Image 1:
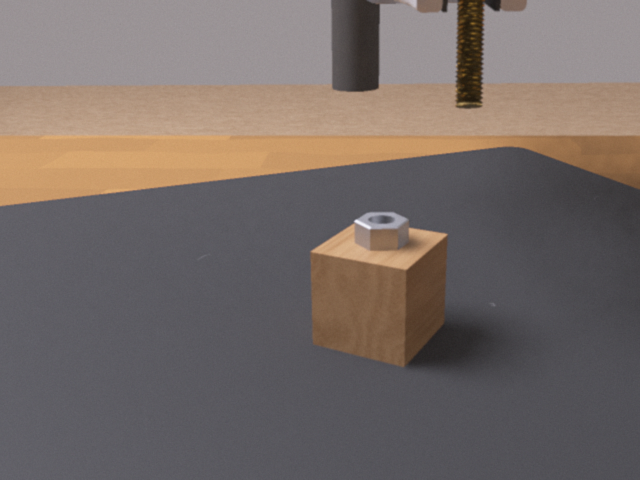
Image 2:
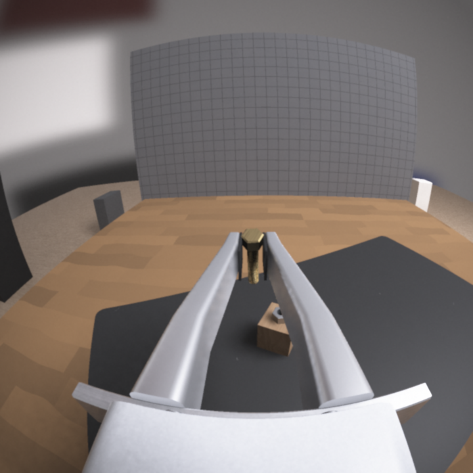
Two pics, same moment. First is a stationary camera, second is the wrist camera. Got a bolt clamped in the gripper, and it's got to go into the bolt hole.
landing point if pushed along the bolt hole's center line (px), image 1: (463, 220)
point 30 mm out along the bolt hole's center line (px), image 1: (382, 121)
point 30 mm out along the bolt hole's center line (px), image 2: (284, 284)
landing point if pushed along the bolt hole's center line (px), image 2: (253, 311)
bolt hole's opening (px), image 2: (281, 312)
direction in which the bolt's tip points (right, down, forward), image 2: [0.06, 0.72, 0.69]
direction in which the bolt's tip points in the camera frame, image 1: [-0.02, 1.00, 0.02]
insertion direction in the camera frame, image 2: [0.03, 0.91, 0.41]
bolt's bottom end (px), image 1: (468, 106)
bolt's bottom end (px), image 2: (253, 280)
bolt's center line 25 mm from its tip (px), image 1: (470, 18)

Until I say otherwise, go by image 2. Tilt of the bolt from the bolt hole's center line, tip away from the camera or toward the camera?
away

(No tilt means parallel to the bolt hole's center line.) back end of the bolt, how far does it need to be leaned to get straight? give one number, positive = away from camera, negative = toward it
+19°
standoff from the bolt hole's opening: 34.1 mm
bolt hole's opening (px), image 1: (381, 219)
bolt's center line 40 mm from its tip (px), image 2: (252, 244)

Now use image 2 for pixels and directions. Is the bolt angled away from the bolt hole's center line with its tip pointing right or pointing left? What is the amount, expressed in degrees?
left, 1 degree

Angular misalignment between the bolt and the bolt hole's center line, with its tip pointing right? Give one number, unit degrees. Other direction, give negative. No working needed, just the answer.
-1
